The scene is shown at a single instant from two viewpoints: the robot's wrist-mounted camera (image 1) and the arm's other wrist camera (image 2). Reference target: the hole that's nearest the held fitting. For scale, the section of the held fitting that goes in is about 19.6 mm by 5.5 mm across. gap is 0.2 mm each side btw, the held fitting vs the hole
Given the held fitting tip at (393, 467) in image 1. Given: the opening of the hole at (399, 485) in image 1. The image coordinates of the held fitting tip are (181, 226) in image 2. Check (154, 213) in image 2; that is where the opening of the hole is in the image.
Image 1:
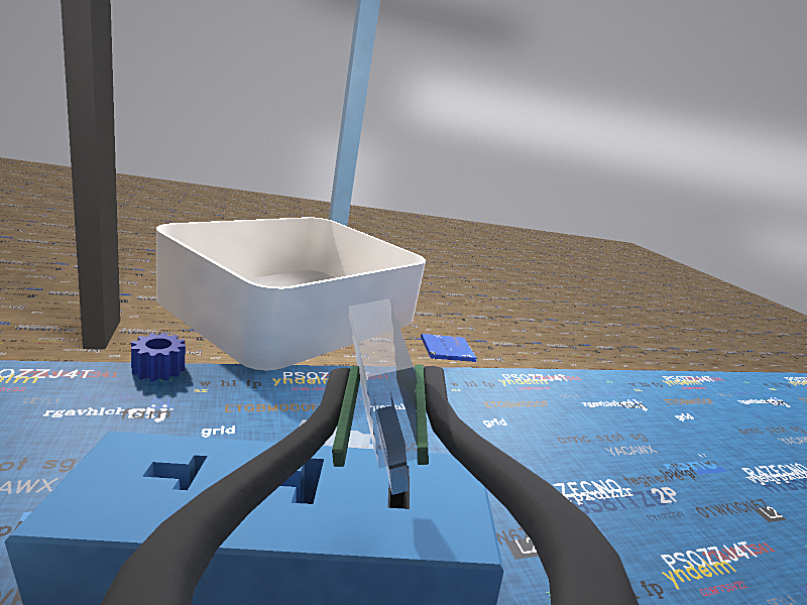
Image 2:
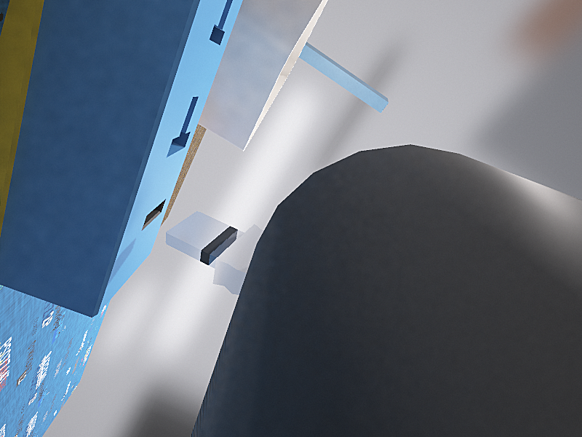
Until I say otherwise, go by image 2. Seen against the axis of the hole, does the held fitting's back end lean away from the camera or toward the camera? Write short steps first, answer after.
If it were straight, the held fitting would be seen about 83° from end-on
It's seen about 62° from end-on
Its back end leans 83 - 62 = 21° toward the camera, so its leading end points away from the camera
Answer: Toward
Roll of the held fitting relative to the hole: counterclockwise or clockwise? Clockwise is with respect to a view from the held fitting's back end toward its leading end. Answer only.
Counterclockwise
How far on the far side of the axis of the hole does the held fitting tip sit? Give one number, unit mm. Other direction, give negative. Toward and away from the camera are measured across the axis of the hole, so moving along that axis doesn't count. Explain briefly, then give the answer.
Image 2: leading end at (181, 226), hole at (154, 213)
Image 1: leading end at (393, 467), hole at (399, 485)
Let g be the gap along the axis, d the offset away from image 2's camera, and s the offset downward in image 2
s ≈ 0.3 mm
In image 2 it looks 11.3 mm out along the axis: 0.98 g + 0.2 d = 11.3
In image 1 it looks 5.6 mm out along the axis: 0.74 g + 0.61 d - 0.28 s = 5.6
Solving: g = 12.8 mm, d = -6.2 mm
Answer: -6.2
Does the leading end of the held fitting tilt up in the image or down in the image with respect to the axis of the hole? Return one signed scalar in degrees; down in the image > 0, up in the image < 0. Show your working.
Leading end at (181, 226)
30 mm back along its center line: (245, 257)
If it were straight, that would be at (250, 255)
The difference has a component of 3.7 px down in the image
At about 2.52 px/mm, that's 3.7 / 2.52 = 1.5 mm
Its back end leans asin(1.5 / 30) = 3° that way, so its leading end points up in the image
Answer: -3
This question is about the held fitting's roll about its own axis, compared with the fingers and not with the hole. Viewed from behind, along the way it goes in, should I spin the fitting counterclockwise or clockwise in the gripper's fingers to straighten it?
clockwise
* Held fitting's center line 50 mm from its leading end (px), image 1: (382, 367)
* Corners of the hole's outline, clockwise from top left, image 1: (391, 465), (407, 466), (407, 507), (389, 506)
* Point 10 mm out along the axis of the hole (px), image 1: (401, 462)
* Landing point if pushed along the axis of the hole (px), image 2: (150, 213)
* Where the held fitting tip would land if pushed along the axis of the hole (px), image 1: (391, 497)
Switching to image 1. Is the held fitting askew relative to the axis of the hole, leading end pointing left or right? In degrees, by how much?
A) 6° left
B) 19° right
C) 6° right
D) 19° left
C
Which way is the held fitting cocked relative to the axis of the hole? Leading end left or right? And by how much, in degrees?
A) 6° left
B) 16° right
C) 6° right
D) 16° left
C
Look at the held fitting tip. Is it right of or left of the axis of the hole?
Left
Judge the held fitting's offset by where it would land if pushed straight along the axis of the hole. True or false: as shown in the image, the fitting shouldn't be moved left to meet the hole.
True
